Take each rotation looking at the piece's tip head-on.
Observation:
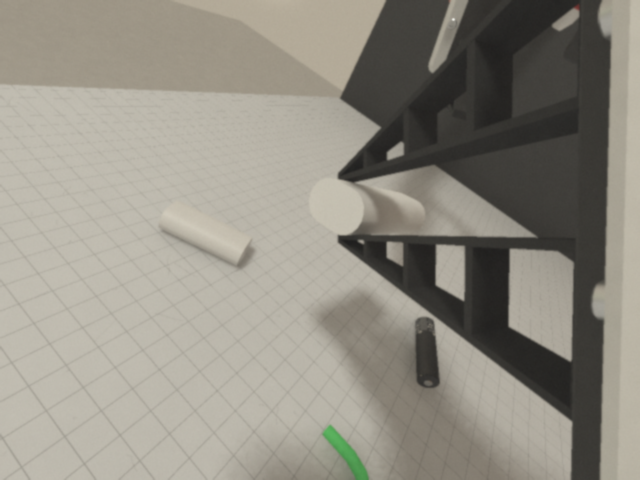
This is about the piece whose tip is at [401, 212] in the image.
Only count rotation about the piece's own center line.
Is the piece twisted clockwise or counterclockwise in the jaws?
Counterclockwise
